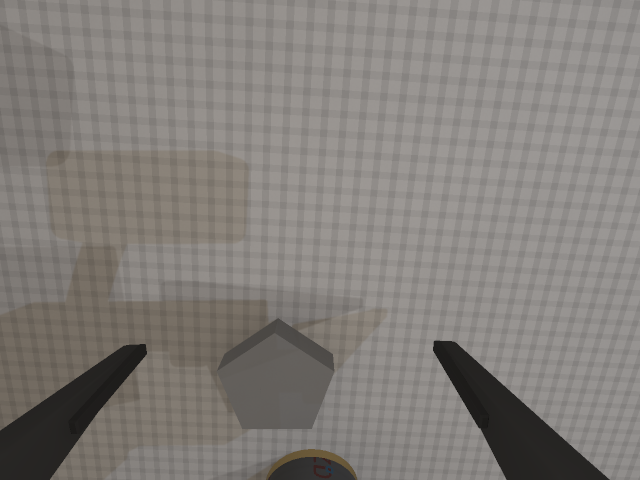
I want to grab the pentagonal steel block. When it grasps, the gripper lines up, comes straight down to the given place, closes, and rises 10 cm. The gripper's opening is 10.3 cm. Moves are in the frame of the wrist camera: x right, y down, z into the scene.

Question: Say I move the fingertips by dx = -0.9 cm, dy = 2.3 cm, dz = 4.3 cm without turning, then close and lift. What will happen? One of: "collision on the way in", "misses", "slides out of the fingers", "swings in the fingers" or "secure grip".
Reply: secure grip
